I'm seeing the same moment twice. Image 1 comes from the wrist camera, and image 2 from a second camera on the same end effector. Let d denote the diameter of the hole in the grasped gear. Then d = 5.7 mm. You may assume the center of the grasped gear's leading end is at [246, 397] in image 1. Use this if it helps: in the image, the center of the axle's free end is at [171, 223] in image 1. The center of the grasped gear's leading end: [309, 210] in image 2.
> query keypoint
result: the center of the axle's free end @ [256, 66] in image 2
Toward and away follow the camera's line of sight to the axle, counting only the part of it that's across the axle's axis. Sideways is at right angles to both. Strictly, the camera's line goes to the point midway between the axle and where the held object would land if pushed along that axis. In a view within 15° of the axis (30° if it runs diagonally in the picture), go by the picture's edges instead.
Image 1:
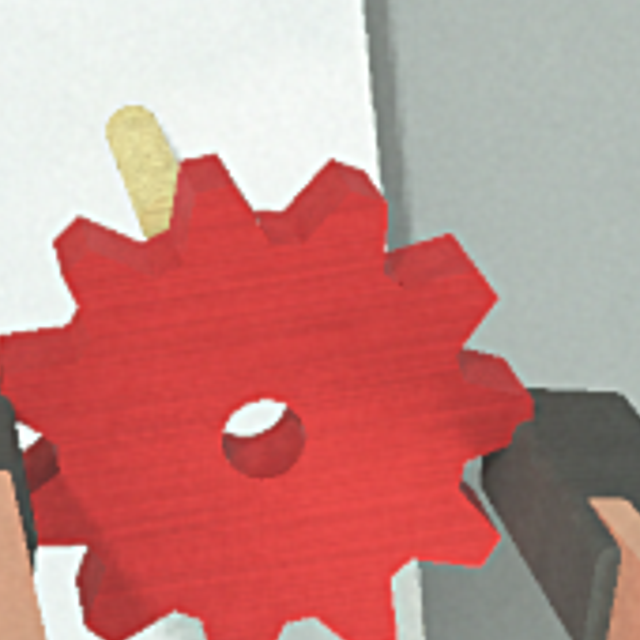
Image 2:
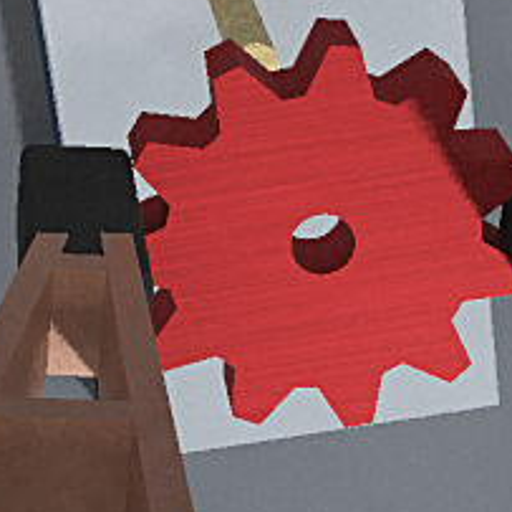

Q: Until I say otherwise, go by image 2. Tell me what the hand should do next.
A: It's lined up and straight, so slide it straight on.
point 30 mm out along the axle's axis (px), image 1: [226, 353]
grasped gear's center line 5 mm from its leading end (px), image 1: [258, 425]
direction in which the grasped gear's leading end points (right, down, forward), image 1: [-0.04, -0.31, 0.95]
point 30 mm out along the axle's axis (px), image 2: [296, 171]
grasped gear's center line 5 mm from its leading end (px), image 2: [318, 232]
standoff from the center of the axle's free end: 38.8 mm
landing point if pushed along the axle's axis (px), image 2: [255, 67]
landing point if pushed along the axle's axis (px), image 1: [172, 222]
